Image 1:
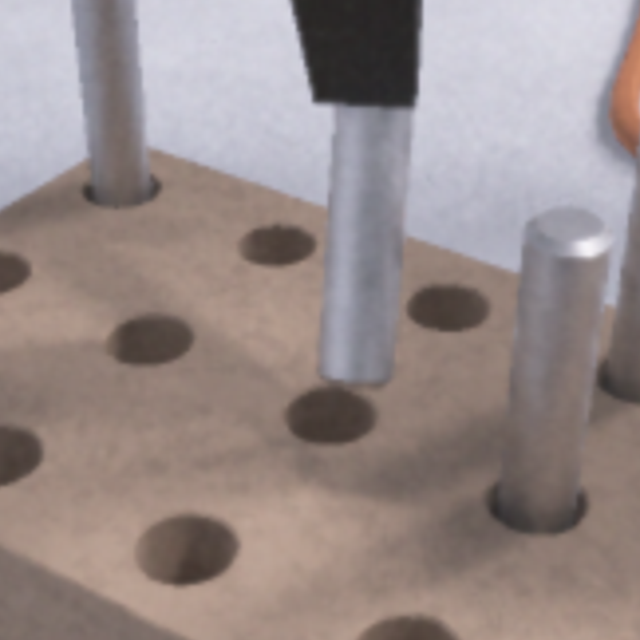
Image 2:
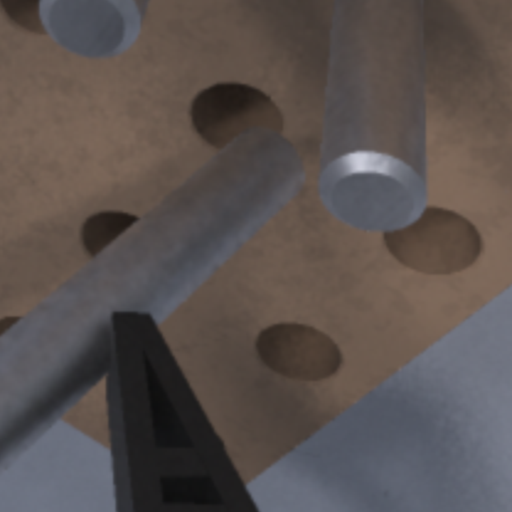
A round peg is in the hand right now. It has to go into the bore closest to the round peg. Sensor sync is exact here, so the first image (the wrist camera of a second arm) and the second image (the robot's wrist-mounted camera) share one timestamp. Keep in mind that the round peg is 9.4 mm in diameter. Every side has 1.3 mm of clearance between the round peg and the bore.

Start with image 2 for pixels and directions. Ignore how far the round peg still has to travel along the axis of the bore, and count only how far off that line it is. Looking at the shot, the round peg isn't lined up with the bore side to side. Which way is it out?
Right

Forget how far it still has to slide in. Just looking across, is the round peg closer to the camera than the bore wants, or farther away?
closer

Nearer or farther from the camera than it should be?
nearer

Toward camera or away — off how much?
4 mm toward the camera.

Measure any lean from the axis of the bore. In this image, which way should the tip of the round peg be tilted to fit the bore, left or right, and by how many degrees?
Left, 27.7 degrees

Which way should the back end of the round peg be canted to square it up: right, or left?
It should be canted right.
